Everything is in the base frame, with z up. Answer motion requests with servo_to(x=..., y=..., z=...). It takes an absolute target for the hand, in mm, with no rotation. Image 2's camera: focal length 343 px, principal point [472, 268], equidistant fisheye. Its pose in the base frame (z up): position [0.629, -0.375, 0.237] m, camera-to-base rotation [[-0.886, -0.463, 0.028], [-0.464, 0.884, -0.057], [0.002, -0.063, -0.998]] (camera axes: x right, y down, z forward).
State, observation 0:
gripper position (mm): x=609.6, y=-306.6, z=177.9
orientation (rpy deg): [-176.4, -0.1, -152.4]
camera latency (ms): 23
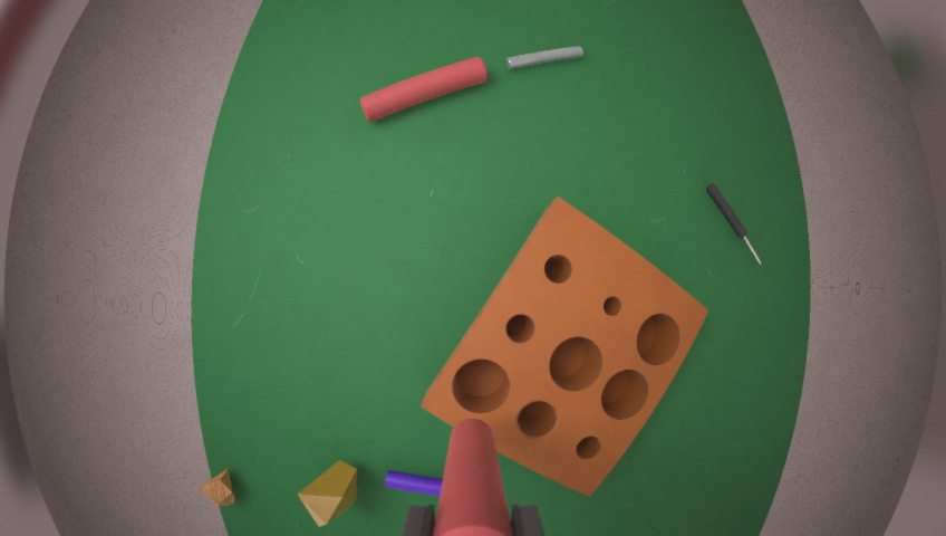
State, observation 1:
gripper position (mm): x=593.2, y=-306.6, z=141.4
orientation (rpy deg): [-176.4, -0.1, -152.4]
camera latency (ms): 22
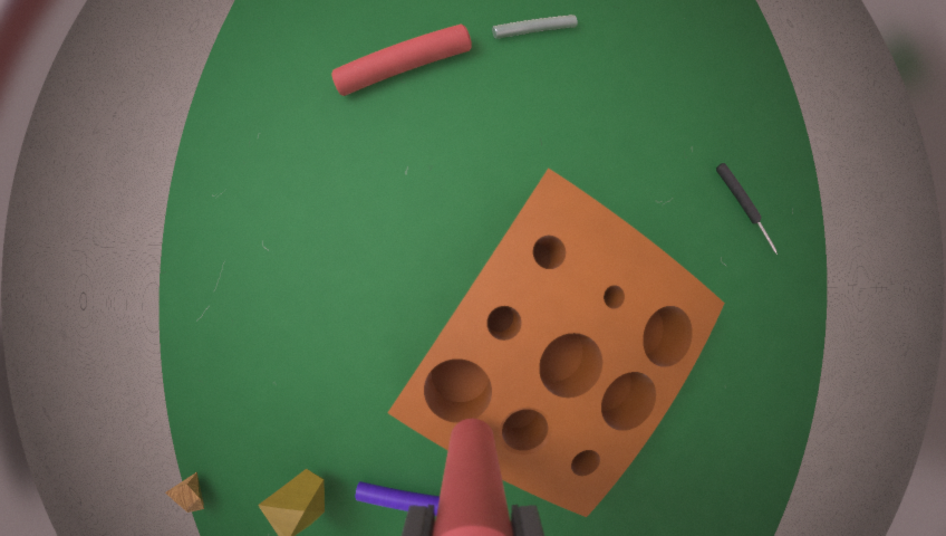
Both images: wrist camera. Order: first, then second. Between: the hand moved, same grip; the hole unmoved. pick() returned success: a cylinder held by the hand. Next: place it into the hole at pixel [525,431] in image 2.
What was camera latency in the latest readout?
22 ms
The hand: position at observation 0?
x=609.6, y=-306.6, z=177.9
